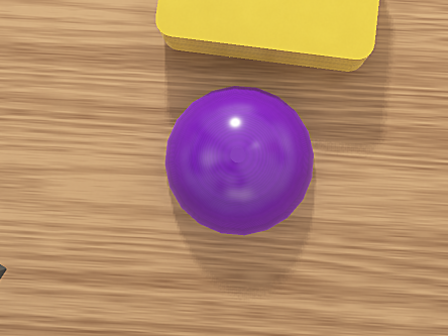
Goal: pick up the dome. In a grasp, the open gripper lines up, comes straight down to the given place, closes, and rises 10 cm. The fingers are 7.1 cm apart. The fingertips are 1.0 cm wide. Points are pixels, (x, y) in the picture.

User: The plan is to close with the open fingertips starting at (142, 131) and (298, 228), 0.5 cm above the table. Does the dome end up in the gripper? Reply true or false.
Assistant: true
